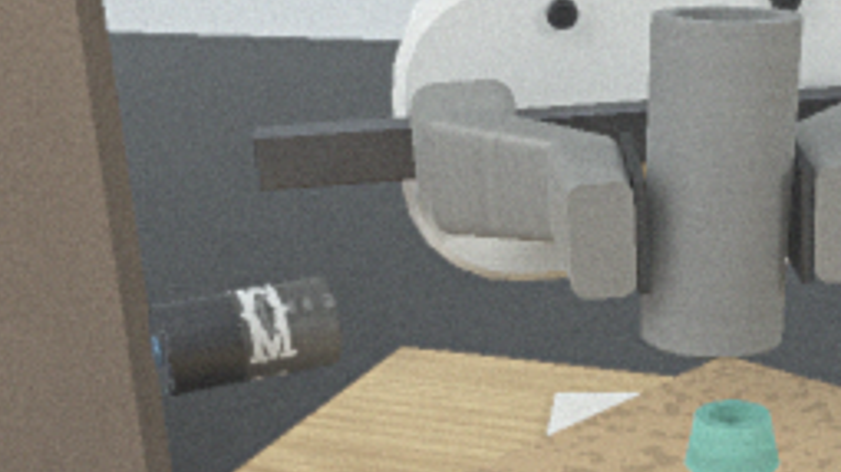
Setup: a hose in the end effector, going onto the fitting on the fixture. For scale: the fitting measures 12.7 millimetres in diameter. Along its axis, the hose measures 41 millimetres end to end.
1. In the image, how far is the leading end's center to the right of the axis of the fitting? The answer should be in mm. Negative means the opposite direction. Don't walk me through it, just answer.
-2.9
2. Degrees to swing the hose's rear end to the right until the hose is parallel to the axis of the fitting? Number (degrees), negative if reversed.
-2
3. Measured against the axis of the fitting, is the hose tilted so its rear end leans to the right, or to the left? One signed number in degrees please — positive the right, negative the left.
2
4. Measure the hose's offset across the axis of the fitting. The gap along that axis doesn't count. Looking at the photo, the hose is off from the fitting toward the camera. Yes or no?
No
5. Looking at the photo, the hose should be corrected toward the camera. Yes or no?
Yes
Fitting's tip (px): (732, 414)
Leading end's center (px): (711, 336)
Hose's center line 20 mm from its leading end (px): (718, 187)
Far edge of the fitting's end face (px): (732, 399)
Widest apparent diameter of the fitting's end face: 75 px
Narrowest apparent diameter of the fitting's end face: 29 px
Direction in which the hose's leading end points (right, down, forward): [0.00, 0.93, 0.37]
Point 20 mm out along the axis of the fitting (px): (734, 268)
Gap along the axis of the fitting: 9.3 mm
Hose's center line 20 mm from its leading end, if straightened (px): (712, 188)
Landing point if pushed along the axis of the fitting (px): (710, 401)
